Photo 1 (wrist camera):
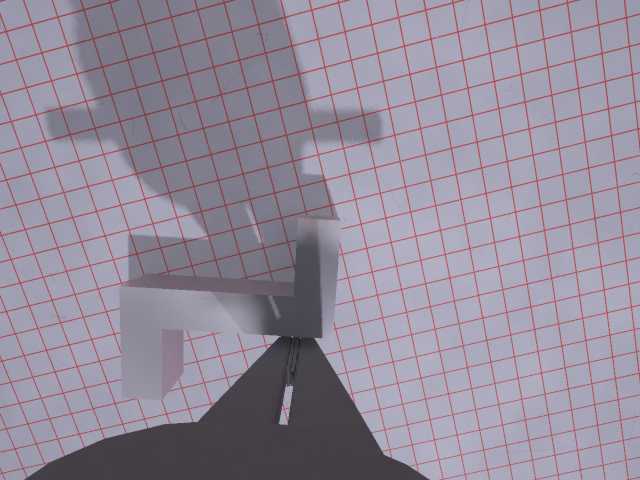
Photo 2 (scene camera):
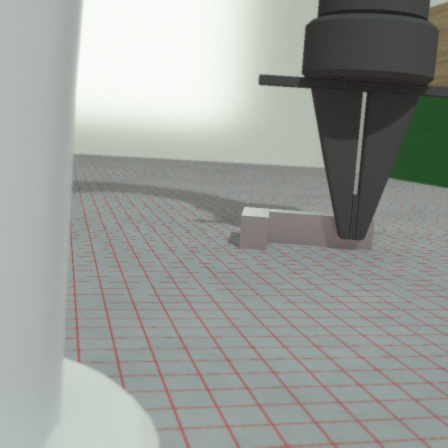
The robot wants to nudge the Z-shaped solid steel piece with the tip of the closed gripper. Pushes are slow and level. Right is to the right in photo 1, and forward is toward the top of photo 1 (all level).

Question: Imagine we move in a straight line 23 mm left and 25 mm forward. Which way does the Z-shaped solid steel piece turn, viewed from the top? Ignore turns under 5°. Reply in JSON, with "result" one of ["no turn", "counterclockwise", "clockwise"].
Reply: {"result": "counterclockwise"}
